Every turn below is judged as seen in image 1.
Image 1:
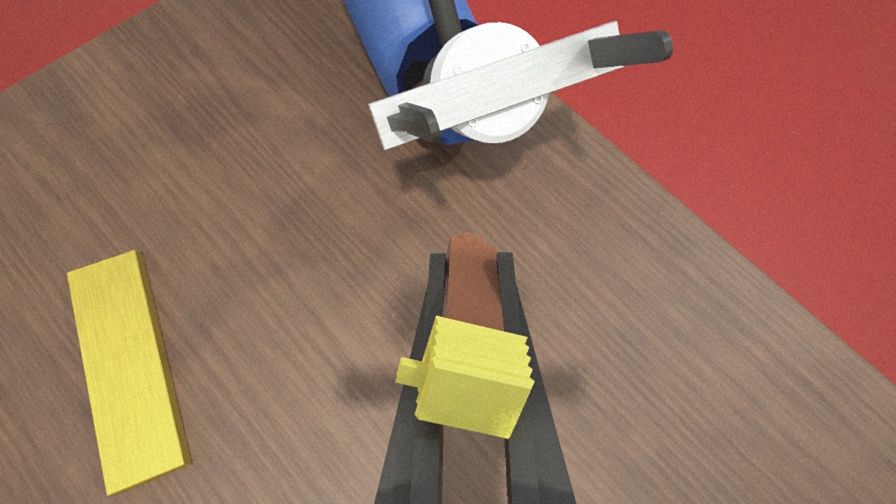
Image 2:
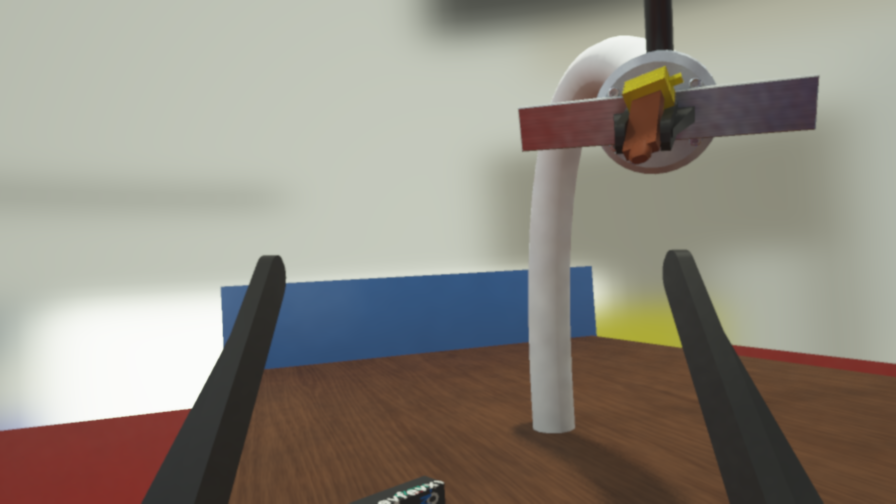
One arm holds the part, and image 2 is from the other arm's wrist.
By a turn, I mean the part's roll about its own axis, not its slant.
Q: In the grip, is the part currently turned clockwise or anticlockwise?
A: Clockwise
